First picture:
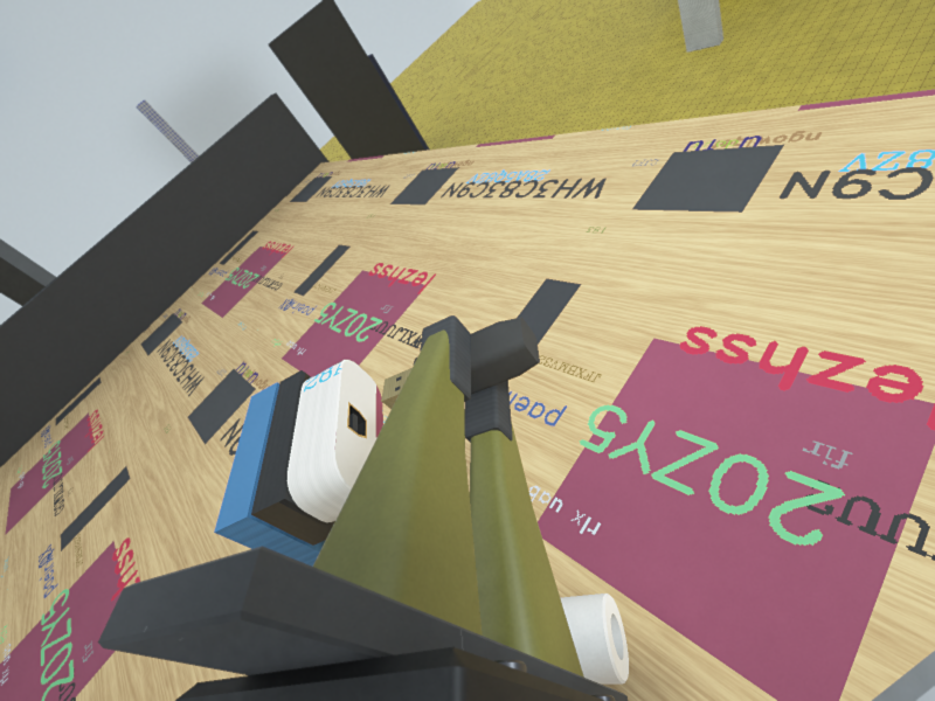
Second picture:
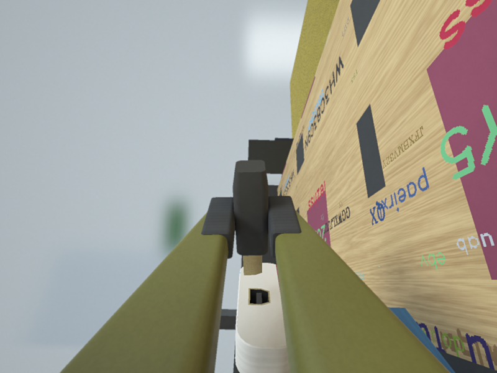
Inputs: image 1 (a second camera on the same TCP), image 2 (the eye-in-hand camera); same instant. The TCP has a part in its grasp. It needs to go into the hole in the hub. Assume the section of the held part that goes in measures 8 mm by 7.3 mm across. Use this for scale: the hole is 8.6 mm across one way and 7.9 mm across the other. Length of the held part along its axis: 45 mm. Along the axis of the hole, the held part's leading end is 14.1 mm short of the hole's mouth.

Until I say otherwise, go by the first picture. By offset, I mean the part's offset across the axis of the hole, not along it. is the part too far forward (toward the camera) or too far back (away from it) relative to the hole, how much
too far forward, 2.2 mm
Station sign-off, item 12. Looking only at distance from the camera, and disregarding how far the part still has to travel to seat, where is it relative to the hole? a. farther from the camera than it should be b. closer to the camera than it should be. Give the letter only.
b
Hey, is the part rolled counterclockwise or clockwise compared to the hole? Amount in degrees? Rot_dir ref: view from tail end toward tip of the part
0°
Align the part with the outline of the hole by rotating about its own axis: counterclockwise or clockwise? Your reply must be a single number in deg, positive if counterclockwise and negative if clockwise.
0
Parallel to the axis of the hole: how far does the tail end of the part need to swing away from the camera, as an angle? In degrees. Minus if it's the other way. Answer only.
9
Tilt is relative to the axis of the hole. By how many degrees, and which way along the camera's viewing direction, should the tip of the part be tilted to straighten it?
9° toward the camera
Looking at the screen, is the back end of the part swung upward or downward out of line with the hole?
downward
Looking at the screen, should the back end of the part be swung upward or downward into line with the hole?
upward
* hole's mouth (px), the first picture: (357, 422)
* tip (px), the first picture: (390, 397)
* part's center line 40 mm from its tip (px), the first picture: (512, 347)
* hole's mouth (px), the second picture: (259, 296)
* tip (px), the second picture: (253, 268)
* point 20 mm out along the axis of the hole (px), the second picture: (261, 255)
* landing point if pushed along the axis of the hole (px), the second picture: (251, 296)
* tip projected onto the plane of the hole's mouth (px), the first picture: (350, 417)
